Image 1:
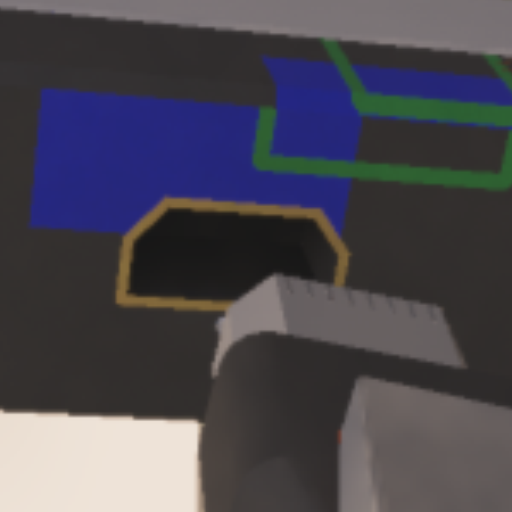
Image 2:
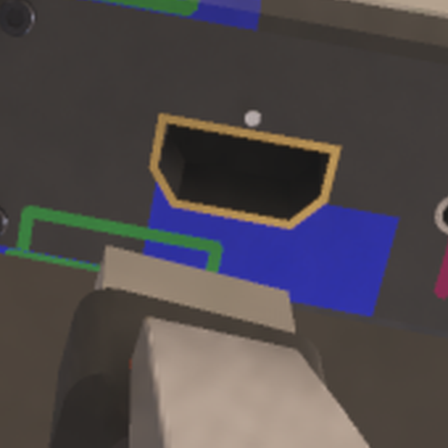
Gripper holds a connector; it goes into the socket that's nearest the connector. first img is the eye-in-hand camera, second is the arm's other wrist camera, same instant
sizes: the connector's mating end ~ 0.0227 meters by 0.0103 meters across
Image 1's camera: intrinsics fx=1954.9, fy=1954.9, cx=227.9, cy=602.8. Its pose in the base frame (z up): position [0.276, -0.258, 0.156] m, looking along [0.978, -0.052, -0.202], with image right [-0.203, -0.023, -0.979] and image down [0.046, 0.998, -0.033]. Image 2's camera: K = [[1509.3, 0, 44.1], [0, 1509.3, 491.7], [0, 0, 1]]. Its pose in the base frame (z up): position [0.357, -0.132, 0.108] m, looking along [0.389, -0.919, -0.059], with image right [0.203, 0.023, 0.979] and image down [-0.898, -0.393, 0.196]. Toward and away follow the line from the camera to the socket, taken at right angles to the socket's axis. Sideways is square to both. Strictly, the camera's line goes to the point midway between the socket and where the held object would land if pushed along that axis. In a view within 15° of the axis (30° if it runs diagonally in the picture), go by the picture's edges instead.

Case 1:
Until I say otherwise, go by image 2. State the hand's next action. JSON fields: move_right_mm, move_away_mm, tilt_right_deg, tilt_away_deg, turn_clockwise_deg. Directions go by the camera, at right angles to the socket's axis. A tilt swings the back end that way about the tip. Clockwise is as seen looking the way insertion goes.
{"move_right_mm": 4.4, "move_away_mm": -6.5, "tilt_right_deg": -5, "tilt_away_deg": 0, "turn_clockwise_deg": -6}
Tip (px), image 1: (342, 339)
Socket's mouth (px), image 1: (235, 258)
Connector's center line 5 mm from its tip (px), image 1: (349, 362)
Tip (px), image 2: (185, 305)
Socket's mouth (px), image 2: (240, 174)
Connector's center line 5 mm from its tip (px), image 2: (186, 322)
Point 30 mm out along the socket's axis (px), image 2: (230, 251)
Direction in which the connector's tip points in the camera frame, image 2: [0.06, -0.51, 0.86]
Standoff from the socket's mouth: 33 mm
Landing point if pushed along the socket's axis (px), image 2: (201, 214)
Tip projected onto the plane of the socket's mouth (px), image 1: (281, 202)
